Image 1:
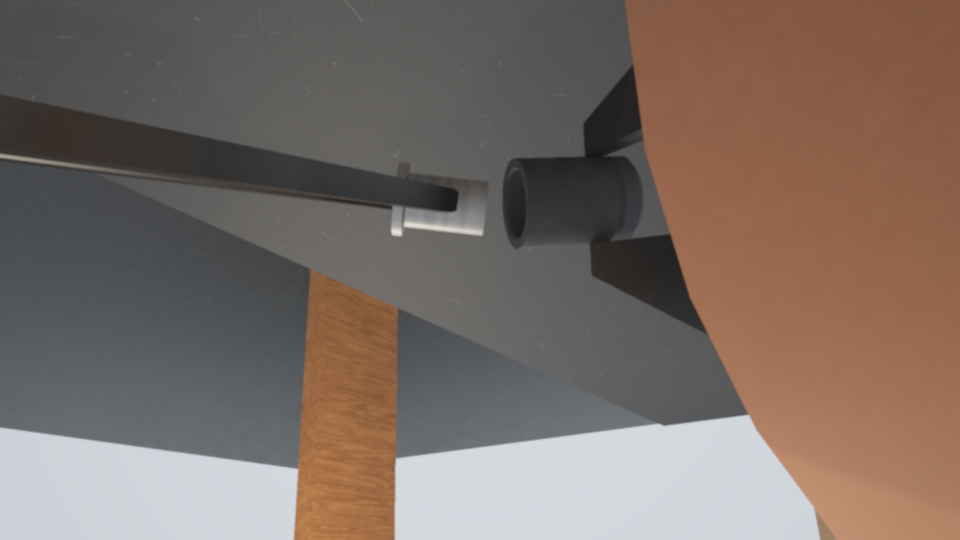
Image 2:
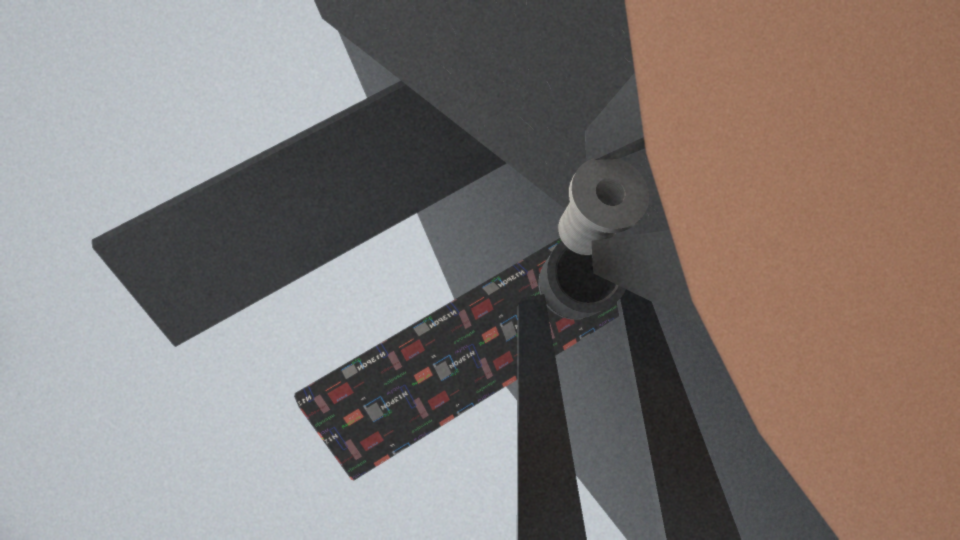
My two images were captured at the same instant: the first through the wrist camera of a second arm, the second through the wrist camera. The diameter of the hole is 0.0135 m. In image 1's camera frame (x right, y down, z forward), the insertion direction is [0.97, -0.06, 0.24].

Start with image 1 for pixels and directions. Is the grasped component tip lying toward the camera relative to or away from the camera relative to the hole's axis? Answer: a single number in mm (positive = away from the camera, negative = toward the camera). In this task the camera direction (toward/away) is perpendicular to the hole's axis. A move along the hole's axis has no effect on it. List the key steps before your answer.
Leading end at (484, 208), hole at (514, 203)
Gap along the axis ≈ 4.0 mm
Pushed straight in, it lands at (503, 207)
Its miss has a component of 11.9 px away from the camera
Scale that way ≈ 1.4 px/mm
Offset = 11.9 / 1.4 = 8.5 mm
Final answer: 8.5

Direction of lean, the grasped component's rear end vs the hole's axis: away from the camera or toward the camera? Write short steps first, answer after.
Leading end at (484, 208)
10 mm back along its center line: (437, 203)
If it were straight, that would be at (437, 210)
The difference has a component of 1.9 px away from the camera
At about 0.93 px/mm, that's 1.9 / 0.93 = 2.0 mm
Its rear end leans asin(2.0 / 10) = 12° that way, so its leading end points toward the camera
Final answer: Away

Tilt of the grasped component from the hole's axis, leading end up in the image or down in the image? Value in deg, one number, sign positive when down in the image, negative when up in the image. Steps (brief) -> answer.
Leading end at (484, 208)
10 mm back along its center line: (437, 203)
If it were straight, that would be at (437, 210)
The difference has a component of 7.4 px up in the image
At about 4.85 px/mm, that's 7.4 / 4.85 = 1.5 mm
Its rear end leans asin(1.5 / 10) = 9° that way, so its leading end points down in the image
Final answer: 9

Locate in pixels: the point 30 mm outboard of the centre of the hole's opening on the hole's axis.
(363, 209)

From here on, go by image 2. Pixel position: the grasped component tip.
(584, 230)

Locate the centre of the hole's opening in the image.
(588, 271)

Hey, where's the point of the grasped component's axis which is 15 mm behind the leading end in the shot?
(605, 200)

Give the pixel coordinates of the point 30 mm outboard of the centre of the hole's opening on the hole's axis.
(613, 249)

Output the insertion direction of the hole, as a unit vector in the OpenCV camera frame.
[0.00, 0.12, 0.99]

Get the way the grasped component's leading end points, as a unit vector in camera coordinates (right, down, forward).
[-0.14, 0.33, 0.93]

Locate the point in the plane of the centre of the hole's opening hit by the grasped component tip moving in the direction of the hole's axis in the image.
(581, 233)

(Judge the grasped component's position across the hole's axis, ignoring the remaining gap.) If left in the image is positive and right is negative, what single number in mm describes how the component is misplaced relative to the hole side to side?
+1.3 mm

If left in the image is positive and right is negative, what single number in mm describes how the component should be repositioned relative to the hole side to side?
-1.3 mm

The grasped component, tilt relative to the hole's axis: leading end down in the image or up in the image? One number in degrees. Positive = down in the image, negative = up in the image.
13
